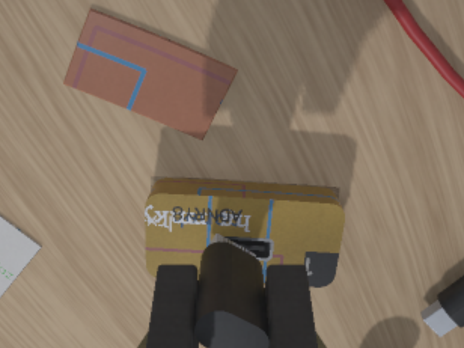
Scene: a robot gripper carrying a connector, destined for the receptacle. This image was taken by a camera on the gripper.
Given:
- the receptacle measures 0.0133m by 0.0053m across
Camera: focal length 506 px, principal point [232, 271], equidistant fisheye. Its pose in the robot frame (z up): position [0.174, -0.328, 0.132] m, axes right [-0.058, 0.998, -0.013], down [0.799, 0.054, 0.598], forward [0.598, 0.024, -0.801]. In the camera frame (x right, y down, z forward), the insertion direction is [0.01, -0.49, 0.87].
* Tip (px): [232, 249]
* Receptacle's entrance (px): [246, 248]
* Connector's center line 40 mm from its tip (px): [232, 336]
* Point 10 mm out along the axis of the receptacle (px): [247, 265]
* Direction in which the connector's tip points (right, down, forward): [0.00, -0.49, 0.87]
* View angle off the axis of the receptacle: 26.9 degrees
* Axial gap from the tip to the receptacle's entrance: 1.8 mm
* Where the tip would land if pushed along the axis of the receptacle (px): [232, 247]
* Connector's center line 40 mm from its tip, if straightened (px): [230, 337]
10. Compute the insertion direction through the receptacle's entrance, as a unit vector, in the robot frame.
[0.13, 0.00, -0.99]
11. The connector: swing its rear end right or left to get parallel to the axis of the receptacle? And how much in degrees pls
Left, 0.3 degrees
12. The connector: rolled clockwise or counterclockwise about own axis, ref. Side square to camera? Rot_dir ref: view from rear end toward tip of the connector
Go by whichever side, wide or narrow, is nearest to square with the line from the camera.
Clockwise
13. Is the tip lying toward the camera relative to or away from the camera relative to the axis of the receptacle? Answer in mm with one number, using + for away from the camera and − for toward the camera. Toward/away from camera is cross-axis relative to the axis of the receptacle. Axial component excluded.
-0.6
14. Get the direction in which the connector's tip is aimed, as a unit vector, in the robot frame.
[0.13, -0.01, -0.99]
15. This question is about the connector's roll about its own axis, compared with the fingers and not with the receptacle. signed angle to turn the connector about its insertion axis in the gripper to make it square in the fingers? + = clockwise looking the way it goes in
-31.4°
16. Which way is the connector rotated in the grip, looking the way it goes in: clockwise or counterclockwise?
clockwise
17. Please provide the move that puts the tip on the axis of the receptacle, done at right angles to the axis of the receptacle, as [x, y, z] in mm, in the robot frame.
[0.3, 4.1, 0.0]
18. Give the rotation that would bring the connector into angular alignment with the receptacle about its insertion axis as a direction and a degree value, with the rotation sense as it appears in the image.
anticlockwise 28.0 deg
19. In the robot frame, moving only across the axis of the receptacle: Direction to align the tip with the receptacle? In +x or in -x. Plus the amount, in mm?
+x, 0.3 mm
